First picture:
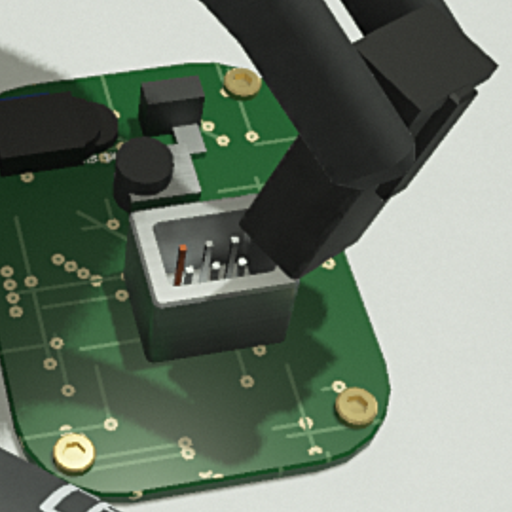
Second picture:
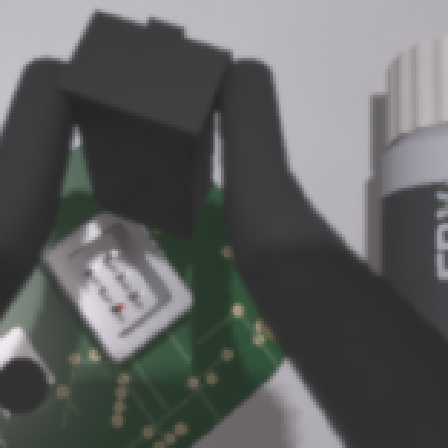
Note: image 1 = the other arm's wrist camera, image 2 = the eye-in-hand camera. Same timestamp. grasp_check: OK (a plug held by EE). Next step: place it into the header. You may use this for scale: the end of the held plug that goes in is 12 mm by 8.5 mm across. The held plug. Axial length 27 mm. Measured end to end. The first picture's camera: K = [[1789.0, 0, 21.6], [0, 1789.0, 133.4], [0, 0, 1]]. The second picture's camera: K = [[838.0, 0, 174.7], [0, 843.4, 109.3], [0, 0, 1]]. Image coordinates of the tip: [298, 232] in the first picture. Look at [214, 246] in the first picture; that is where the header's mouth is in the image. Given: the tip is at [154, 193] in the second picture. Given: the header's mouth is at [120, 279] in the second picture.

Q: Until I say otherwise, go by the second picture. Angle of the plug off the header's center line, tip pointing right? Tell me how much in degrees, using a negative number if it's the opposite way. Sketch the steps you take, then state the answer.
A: Tip at [154, 193]
20 mm back along its center line: [147, 108]
If it were straight, that would be at [193, 158]
The difference has a component of 44.1 px left
At about 10.26 px/mm, that's 44.1 / 10.26 = 4.3 mm
Its back end leans asin(4.3 / 20) = 12° that way, so its tip points right
Final answer: +12

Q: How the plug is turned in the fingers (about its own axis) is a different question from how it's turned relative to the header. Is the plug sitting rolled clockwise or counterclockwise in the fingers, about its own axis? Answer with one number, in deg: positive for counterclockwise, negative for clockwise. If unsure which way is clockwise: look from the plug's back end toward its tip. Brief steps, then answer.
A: Across its tip, its midline runs from [107, 177] to [202, 210]
Square in the fingers, that would run from [103, 193] to [205, 194]
So it's rolled about 20° clockwise
Final answer: -20

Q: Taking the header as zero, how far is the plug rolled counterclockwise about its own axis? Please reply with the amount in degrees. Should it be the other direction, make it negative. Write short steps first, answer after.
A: Across its tip, its midline runs from [107, 177] to [202, 210]
Matched to the header, that would run from [123, 157] to [186, 231]
So it's rolled about 31° counterclockwise
Final answer: +31

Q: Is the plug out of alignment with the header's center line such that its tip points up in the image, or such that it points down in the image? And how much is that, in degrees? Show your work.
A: Tip at [154, 193]
20 mm back along its center line: [147, 108]
If it were straight, that would be at [193, 158]
The difference has a component of 50.2 px up in the image
At about 10.23 px/mm, that's 50.2 / 10.23 = 4.9 mm
Its back end leans asin(4.9 / 20) = 14° that way, so its tip points down in the image
Final answer: Down, 14 degrees

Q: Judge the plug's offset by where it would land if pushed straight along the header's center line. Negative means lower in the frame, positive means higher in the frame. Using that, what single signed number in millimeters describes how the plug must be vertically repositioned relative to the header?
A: -9.0 mm

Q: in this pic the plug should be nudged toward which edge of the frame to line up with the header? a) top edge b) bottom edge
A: b
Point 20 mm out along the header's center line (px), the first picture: [234, 134]
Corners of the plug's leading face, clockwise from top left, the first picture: [234, 224], [304, 184], [360, 241], [292, 284]
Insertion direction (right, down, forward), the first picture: [-0.02, 0.62, 0.79]
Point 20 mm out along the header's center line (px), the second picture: [149, 265]
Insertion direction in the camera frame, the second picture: [-0.21, 0.26, 0.94]
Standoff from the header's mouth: 11.2 mm
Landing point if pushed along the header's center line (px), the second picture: [137, 208]
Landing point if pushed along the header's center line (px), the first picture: [283, 292]

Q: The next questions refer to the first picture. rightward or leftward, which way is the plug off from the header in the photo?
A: rightward

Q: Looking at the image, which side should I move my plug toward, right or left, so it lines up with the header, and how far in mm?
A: Left, 8.4 mm

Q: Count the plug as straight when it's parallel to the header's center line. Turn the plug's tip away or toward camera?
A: away

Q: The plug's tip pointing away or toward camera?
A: toward

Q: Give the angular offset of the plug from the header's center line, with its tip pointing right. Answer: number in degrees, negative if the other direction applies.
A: -16
